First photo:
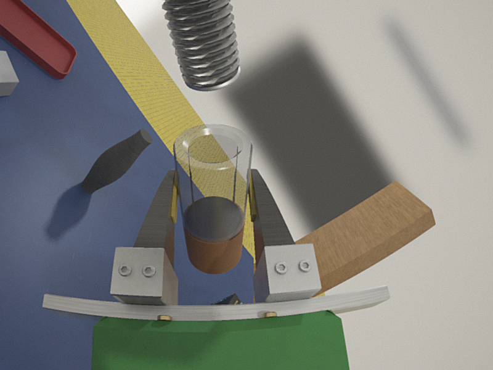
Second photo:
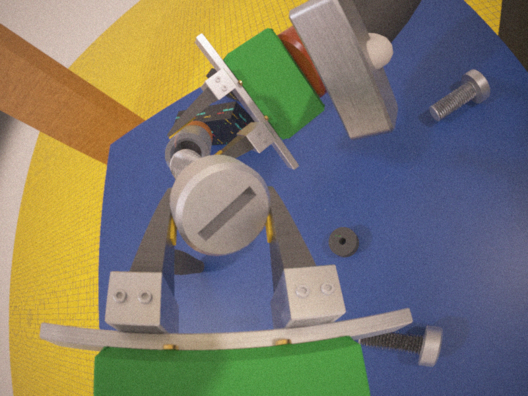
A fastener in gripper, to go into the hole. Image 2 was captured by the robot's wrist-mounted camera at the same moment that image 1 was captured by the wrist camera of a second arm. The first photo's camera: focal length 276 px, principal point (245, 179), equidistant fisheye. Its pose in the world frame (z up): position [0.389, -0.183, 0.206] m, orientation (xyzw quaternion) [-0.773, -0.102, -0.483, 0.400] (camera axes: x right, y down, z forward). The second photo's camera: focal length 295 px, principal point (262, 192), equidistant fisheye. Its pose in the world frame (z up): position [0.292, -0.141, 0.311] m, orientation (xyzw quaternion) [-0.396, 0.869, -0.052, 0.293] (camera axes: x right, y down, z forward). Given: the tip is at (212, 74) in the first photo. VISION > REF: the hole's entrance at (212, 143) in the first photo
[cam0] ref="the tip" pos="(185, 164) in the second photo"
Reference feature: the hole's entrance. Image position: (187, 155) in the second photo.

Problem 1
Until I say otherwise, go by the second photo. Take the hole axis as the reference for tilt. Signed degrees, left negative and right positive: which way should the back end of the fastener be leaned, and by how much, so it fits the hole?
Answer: -17.7°
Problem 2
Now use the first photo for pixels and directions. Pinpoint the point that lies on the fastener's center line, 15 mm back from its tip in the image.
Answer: (203, 36)
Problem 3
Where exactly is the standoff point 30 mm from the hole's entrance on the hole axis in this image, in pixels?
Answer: (213, 72)
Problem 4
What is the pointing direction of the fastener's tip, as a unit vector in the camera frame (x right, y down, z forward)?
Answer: [0.09, 0.55, 0.83]
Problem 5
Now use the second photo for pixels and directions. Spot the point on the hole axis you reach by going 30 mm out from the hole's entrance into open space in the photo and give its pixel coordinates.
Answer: (182, 166)
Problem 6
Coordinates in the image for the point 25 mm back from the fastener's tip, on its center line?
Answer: (194, 175)
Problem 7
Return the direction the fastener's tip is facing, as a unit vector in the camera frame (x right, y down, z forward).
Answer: [-0.44, -0.32, 0.84]
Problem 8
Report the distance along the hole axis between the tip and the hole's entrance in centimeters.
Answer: 2.99 cm
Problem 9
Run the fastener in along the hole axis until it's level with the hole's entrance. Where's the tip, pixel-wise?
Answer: (190, 153)
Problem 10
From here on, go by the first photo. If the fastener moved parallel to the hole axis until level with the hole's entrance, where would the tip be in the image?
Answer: (211, 146)
